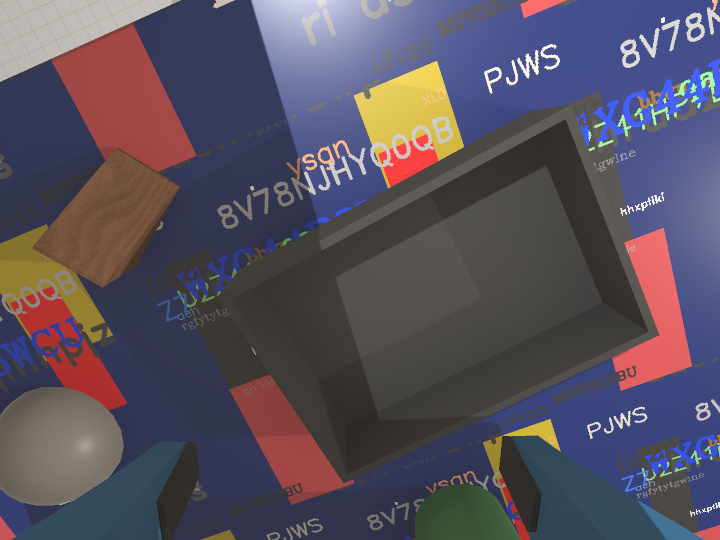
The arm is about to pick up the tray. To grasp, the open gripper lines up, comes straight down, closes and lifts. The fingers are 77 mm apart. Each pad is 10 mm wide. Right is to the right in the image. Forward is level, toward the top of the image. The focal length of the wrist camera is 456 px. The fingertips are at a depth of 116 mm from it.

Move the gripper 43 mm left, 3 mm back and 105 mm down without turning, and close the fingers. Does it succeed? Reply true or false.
true

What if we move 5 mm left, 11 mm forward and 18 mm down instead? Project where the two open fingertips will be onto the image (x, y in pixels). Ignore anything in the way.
[198, 384] and [467, 380]
